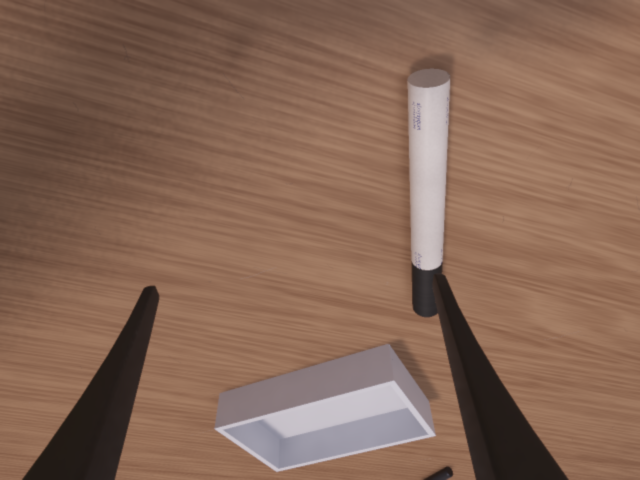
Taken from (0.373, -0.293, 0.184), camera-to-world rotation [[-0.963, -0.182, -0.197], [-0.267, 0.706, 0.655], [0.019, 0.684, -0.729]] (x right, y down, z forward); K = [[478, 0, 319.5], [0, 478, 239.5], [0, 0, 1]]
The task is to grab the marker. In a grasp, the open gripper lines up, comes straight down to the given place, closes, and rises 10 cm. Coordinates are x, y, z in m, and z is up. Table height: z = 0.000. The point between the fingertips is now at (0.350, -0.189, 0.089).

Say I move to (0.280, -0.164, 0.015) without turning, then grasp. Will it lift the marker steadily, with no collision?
No
